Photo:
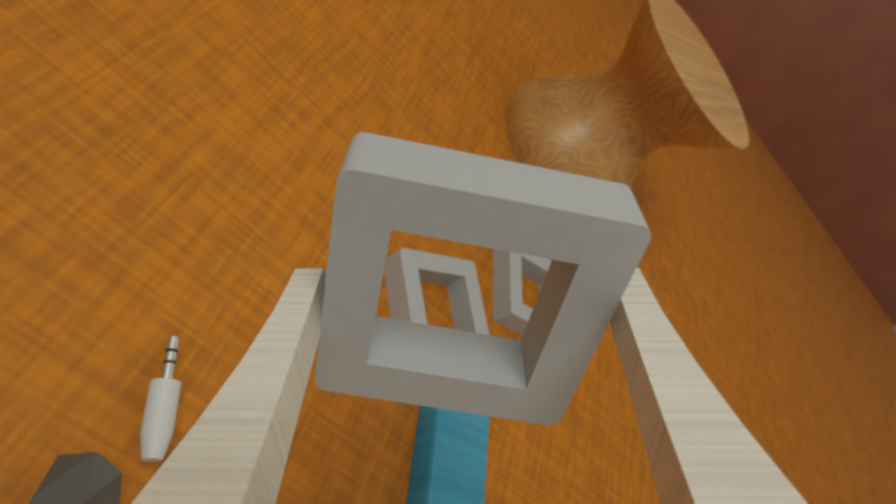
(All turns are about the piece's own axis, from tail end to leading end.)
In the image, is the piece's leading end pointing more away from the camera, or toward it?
Away

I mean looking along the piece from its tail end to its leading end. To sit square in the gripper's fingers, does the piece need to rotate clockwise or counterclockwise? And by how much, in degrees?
13 degrees counterclockwise
